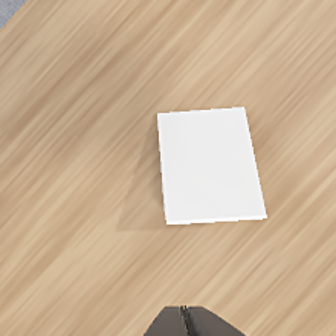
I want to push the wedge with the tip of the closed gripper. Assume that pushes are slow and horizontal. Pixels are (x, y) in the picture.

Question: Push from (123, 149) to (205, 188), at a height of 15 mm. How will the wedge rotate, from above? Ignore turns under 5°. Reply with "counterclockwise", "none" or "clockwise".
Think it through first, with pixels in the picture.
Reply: In the picture, it goes mostly right.
The center of mass is at (207, 175).
The push's line passes below the center of mass.
Pushing right, below the center of mass, turns it counterclockwise.
Answer: counterclockwise
